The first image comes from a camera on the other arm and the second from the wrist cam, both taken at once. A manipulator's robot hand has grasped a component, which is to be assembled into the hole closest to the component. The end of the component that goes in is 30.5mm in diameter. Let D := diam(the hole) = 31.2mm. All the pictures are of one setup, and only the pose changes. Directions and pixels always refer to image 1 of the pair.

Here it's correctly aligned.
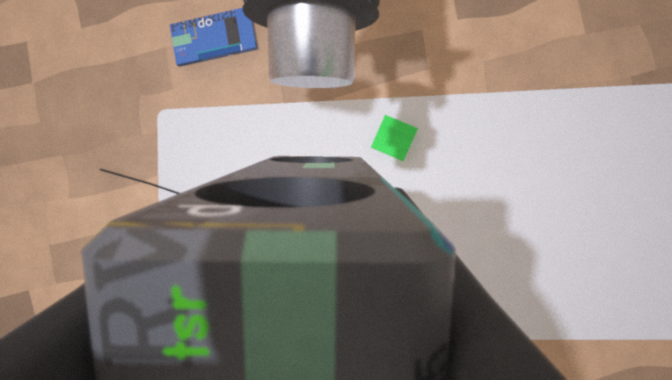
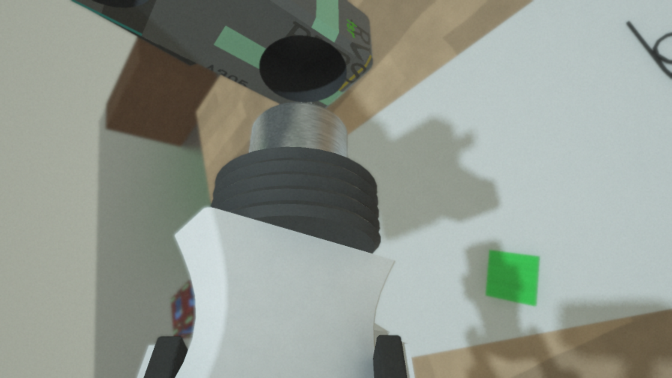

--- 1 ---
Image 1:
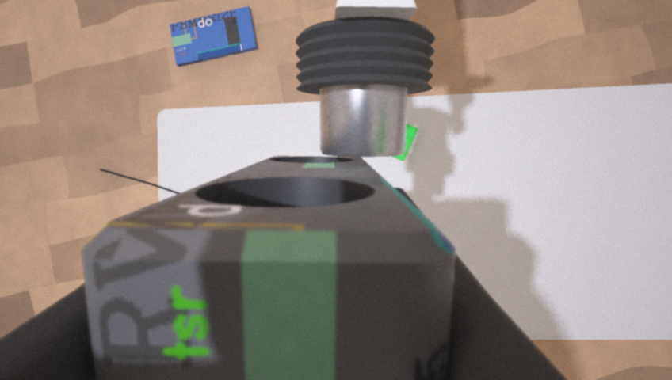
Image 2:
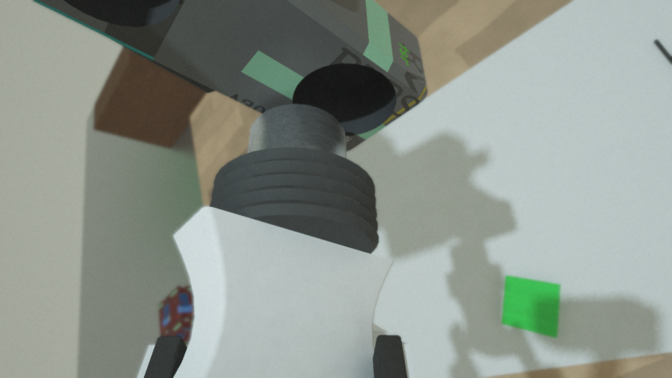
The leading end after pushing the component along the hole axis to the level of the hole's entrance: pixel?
[362, 160]
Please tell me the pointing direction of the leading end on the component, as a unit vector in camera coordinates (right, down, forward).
[0.00, 0.98, 0.17]

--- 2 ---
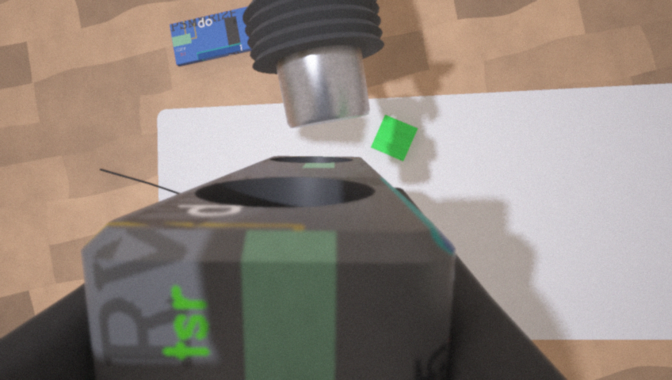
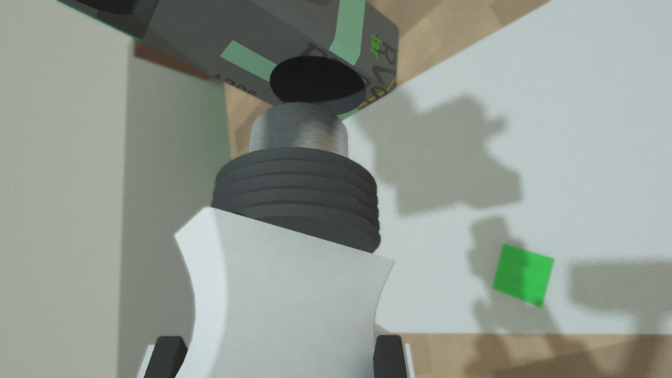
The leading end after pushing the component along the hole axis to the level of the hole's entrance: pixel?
[329, 159]
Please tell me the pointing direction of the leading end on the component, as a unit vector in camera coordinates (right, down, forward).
[0.17, 0.97, 0.17]
